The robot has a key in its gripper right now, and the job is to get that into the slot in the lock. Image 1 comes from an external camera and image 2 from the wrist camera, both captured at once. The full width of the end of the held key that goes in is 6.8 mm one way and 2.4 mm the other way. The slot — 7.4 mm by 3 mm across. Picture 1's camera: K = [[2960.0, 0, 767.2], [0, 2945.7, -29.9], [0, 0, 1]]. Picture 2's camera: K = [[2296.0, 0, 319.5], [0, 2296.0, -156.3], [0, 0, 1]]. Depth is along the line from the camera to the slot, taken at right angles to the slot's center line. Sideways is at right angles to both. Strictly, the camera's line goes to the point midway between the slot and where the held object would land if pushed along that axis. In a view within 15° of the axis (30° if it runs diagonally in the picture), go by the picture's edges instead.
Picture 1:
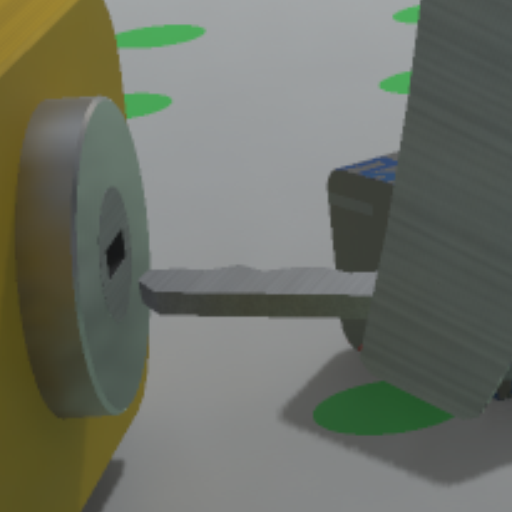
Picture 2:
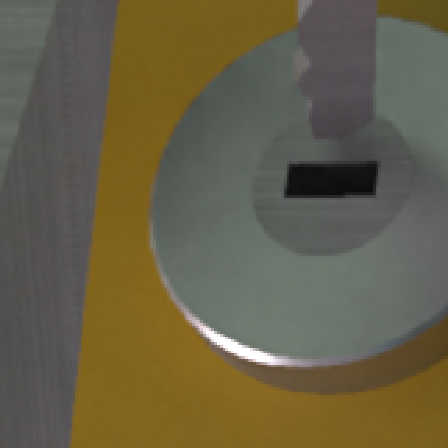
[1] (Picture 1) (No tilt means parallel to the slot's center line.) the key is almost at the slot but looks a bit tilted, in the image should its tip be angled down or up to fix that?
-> its tip should be angled down.
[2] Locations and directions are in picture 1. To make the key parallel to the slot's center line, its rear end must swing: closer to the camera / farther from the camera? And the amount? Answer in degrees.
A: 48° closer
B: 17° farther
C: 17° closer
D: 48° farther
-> B
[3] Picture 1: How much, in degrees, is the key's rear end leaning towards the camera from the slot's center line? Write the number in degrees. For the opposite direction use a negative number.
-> 17
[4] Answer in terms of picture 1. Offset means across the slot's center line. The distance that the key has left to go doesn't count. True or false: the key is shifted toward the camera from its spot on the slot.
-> False
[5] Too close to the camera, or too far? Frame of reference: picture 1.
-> Too far.
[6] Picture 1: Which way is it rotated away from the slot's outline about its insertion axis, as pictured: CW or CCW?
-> CCW
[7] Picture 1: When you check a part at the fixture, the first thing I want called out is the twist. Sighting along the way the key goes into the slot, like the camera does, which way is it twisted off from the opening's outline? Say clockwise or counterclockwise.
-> counterclockwise
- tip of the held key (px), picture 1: (145, 286)
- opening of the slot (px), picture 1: (115, 254)
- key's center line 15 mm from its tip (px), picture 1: (289, 288)
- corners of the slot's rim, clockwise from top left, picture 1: (121, 227), (125, 257), (108, 281), (105, 250)
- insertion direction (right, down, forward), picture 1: [-1.00, 0.07, 0.01]
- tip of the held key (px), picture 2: (328, 125)
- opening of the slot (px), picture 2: (331, 179)
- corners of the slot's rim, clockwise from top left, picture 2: (288, 163), (380, 161), (375, 196), (283, 198)
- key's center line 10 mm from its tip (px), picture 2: (327, 61)
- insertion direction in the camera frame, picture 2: [0.29, 0.58, 0.76]
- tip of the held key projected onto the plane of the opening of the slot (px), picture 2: (337, 140)
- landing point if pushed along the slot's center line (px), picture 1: (119, 288)
